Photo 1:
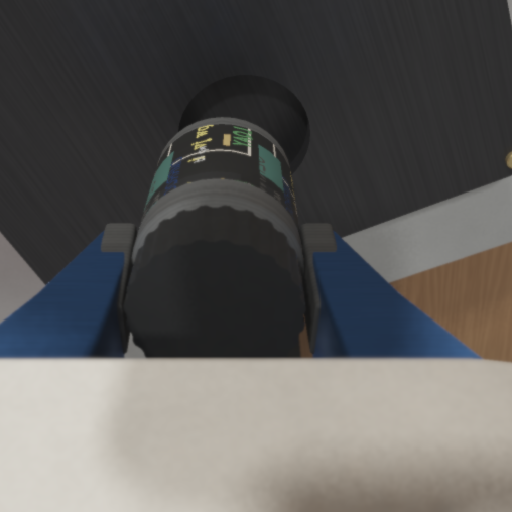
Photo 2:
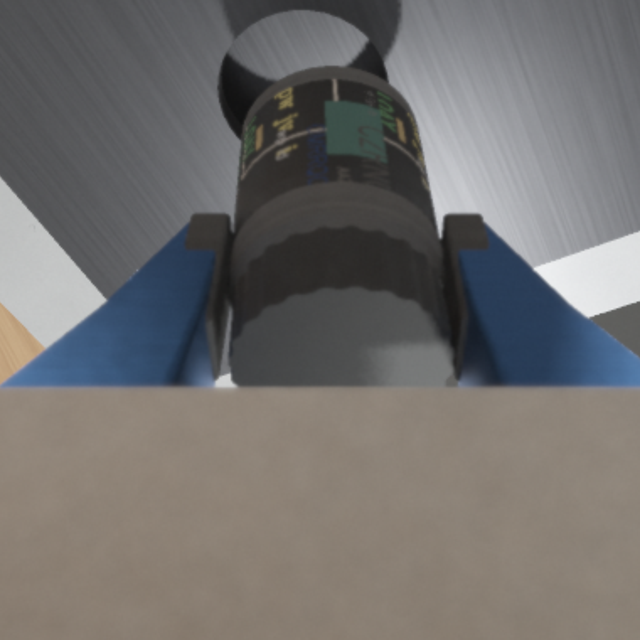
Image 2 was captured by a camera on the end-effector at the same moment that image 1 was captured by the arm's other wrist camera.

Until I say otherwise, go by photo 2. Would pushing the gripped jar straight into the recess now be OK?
Not yet. Swing the gripped jar's back end 2° to the left and 5° toward the viewer, pivoting on its leading end. Shift the gripped jar 6 mm to the left and 1 mm away from the viewer. Then slide it straight in.
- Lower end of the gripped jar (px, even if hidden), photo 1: x=223, y=178
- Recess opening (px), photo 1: x=244, y=138
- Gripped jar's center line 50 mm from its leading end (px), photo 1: x=215, y=295
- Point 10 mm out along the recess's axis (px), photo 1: x=245, y=155
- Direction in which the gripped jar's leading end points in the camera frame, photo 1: [0.04, -0.54, 0.84]
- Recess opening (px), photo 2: x=303, y=94
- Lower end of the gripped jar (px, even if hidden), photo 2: x=330, y=138
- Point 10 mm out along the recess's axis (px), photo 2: x=302, y=116
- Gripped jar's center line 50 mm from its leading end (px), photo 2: x=340, y=332
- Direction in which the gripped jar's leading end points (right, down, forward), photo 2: [-0.04, -0.68, 0.73]
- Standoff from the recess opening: 21 mm
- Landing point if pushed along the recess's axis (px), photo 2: x=330, y=90
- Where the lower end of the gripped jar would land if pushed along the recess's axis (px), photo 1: x=223, y=140

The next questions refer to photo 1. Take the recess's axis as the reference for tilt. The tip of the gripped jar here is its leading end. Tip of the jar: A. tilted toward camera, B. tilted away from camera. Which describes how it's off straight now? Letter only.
B
